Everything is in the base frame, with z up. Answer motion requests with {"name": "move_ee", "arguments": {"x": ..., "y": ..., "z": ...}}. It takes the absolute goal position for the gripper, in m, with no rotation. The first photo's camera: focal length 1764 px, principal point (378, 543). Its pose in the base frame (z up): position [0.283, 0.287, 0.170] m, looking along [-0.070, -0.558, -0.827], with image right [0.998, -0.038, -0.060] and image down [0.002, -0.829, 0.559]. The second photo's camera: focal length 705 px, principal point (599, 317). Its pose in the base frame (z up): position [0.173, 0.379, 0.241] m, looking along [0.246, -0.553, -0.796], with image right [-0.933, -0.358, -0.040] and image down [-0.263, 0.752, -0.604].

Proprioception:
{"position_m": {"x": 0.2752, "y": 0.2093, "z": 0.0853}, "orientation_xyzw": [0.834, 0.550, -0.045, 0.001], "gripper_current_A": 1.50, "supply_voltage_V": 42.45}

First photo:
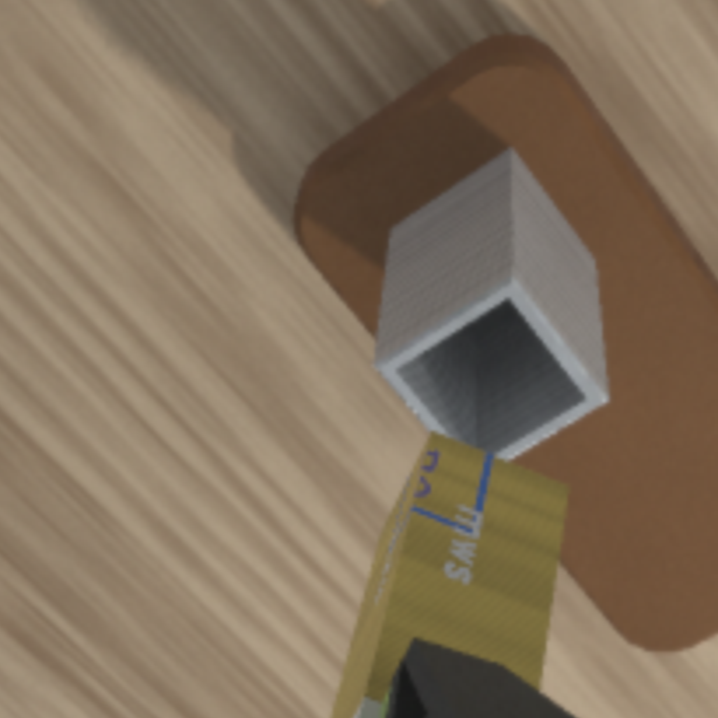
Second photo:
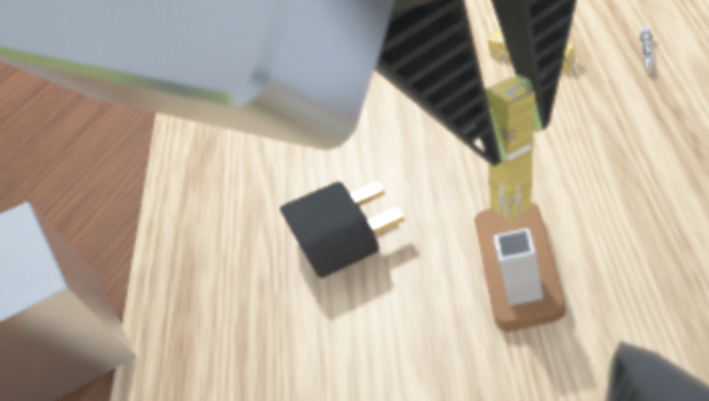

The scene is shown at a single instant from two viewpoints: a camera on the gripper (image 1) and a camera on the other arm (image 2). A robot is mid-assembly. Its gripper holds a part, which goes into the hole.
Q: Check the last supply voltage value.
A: 42.45 V
